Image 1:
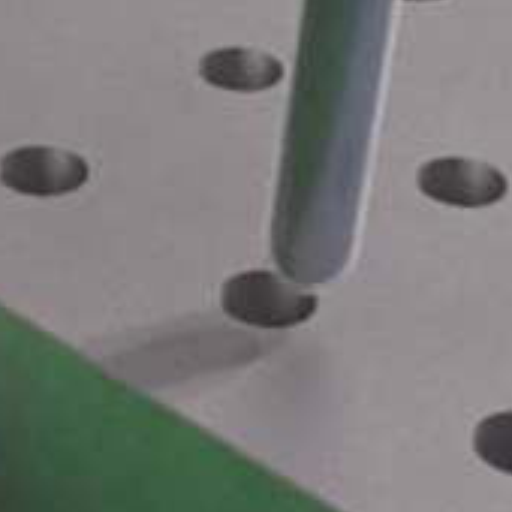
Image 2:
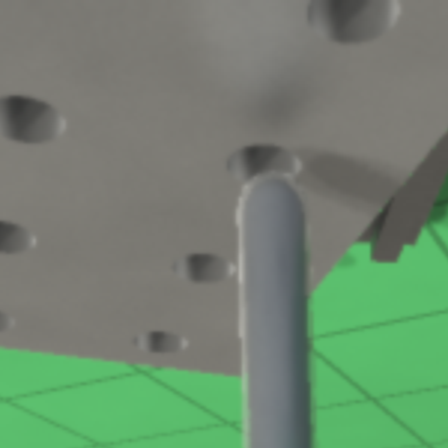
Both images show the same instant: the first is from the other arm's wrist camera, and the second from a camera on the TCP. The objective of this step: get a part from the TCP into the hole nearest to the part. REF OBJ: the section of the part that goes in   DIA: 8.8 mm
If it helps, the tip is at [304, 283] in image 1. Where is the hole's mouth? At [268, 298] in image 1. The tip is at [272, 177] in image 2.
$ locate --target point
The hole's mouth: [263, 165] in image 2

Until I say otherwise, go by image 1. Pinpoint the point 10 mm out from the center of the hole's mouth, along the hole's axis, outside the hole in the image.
[276, 209]
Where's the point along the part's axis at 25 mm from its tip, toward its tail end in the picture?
[339, 55]
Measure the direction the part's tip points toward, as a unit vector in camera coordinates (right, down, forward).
[-0.11, 0.84, 0.53]
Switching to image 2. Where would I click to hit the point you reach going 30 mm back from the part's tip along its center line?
[279, 409]
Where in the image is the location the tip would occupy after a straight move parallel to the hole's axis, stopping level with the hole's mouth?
[272, 148]
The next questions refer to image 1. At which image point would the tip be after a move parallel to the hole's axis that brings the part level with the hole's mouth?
[300, 316]
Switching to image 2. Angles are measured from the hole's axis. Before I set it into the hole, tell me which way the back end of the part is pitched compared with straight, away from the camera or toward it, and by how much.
Toward the camera by 3°
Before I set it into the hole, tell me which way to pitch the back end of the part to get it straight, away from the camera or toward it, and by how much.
Away from the camera by 3°
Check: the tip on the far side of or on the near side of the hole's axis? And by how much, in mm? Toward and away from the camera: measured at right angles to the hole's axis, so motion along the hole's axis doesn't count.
near side, 4 mm
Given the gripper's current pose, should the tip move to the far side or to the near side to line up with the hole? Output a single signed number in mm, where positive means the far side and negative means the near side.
+4
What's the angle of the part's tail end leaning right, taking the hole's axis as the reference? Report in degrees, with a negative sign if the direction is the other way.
+1
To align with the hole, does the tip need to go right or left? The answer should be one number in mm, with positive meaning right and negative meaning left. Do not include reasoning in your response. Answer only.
-1
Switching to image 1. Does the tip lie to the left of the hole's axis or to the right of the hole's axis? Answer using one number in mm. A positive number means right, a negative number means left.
+3
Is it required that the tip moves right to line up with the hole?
no
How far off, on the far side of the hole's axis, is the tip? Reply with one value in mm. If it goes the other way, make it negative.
-2
